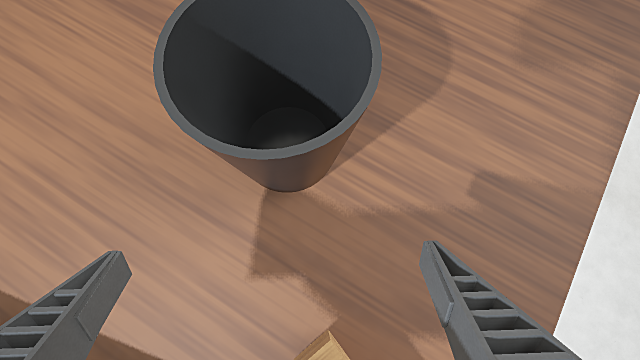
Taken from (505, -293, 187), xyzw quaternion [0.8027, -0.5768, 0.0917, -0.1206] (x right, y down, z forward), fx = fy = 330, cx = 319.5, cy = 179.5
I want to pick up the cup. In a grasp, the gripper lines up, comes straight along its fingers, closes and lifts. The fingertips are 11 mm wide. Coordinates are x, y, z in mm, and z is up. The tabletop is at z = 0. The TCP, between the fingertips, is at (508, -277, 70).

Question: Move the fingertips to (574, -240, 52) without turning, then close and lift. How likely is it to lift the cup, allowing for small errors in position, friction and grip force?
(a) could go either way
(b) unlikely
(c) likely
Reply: c

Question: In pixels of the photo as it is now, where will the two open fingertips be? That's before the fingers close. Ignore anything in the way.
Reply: (147, 101) and (366, 96)

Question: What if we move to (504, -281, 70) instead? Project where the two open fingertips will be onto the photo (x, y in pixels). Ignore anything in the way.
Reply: (132, 278) and (429, 268)

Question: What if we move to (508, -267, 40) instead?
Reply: (145, 259) and (379, 251)

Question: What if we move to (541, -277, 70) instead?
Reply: (170, 176) and (440, 168)
